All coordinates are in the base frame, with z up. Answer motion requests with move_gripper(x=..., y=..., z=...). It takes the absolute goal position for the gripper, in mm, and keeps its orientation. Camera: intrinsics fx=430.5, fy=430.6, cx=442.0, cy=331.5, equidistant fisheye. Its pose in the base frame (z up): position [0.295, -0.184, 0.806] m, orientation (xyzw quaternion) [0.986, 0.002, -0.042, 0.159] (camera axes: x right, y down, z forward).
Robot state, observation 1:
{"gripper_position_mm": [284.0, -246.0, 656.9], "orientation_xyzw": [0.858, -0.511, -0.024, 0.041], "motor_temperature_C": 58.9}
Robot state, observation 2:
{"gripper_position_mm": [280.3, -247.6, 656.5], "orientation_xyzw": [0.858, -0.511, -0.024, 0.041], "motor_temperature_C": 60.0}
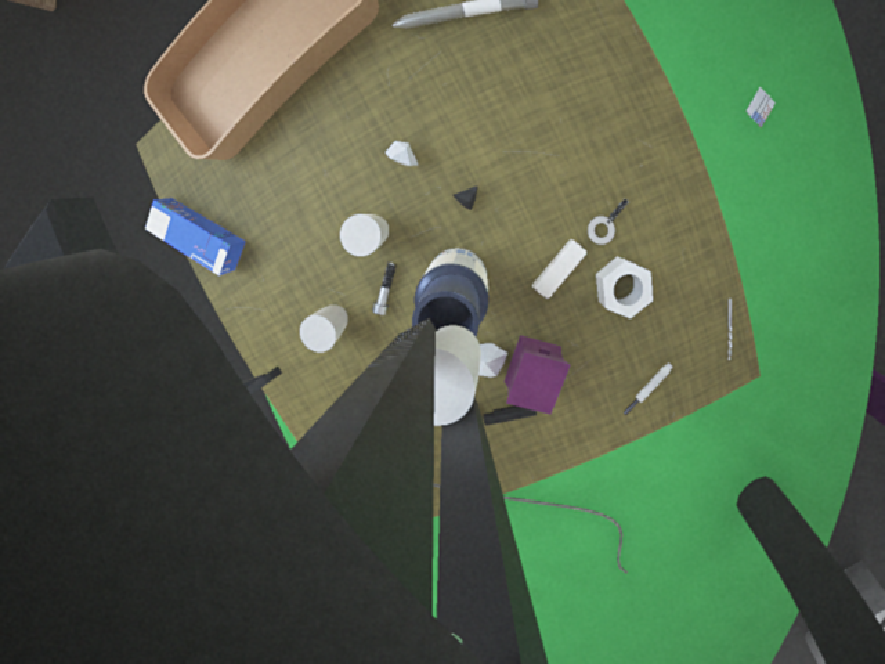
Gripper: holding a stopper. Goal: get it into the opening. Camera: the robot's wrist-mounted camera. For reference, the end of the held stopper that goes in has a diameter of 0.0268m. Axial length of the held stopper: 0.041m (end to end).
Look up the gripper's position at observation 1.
[284.0, -246.0, 656.9]
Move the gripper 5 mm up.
move_gripper(x=280.3, y=-247.6, z=661.5)
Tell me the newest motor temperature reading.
60.0 C
